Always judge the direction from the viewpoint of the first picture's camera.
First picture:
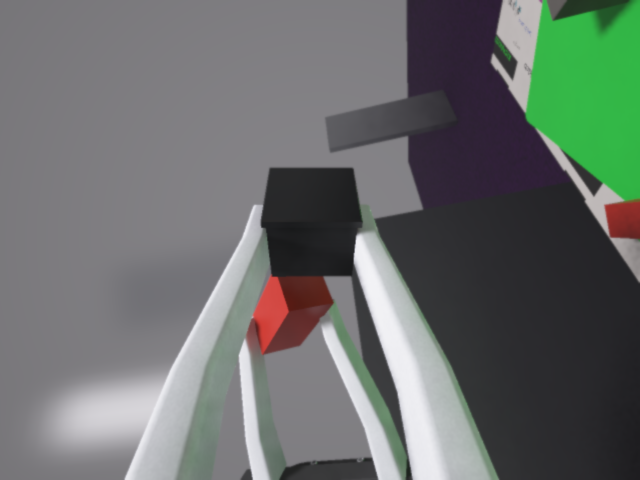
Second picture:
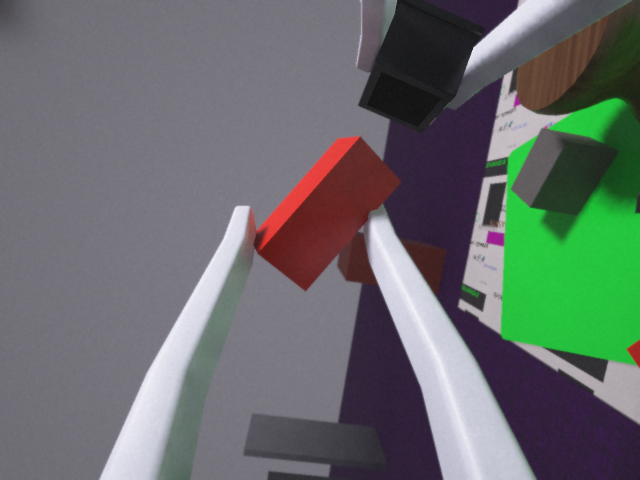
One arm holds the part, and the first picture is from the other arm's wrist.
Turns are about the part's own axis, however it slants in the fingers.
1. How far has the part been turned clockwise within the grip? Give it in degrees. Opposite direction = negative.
-20.5
